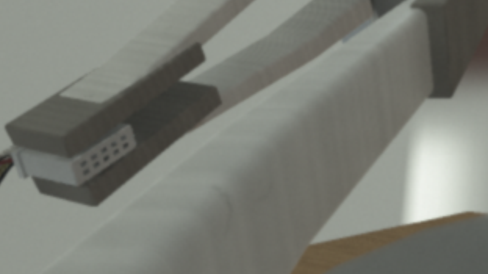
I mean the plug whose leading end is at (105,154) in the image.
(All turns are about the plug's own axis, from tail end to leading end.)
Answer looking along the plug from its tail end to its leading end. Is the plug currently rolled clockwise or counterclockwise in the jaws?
counterclockwise
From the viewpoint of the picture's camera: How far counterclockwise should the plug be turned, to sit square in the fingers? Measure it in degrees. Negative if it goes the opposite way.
6
